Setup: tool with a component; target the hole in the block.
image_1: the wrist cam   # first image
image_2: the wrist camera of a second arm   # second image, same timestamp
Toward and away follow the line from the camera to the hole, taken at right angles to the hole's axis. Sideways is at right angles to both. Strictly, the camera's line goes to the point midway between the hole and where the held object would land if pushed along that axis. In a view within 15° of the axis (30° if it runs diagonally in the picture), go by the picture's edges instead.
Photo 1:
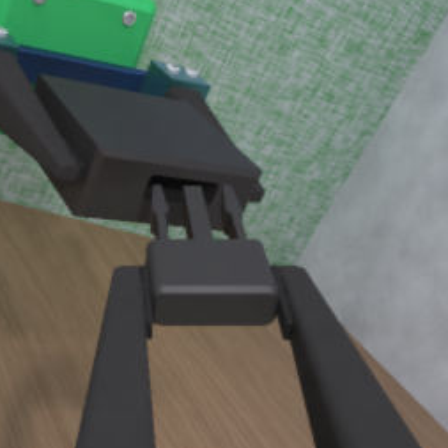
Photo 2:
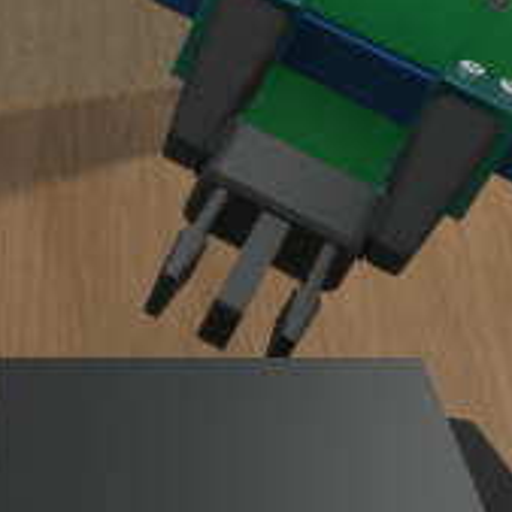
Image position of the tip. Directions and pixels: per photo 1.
[191, 197]
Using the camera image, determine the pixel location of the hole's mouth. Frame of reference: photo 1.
[181, 191]
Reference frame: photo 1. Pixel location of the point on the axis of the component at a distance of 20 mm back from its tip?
[199, 237]
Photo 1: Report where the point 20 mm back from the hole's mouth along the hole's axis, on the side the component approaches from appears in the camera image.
[217, 230]
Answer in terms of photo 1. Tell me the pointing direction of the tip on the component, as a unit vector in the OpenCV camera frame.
[0.00, -0.55, 0.83]
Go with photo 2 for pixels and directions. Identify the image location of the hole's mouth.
[185, 405]
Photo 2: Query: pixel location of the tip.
[218, 326]
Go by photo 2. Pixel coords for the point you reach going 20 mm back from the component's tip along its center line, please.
[254, 258]
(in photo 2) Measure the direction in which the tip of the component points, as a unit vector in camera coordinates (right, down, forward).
[-0.37, 0.56, -0.74]
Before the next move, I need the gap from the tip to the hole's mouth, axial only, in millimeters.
12 mm
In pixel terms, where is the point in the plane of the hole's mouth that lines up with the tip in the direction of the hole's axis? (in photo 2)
[229, 378]
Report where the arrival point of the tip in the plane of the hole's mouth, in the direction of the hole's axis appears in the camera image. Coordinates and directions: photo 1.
[171, 175]
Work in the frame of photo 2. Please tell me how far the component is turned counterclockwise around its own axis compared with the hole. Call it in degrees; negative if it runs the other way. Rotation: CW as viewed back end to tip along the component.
19
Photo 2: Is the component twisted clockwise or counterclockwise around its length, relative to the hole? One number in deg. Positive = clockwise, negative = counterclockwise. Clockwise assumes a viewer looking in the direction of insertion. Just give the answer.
-19
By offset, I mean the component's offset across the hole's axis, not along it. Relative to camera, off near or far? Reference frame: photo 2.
Near
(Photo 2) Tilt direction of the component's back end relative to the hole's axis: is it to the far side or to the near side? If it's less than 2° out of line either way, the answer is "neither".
far side
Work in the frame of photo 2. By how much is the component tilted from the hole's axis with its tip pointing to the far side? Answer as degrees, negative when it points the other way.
-8
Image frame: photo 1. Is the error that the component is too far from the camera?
No
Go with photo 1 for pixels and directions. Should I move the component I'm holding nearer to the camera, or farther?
I should move it farther.
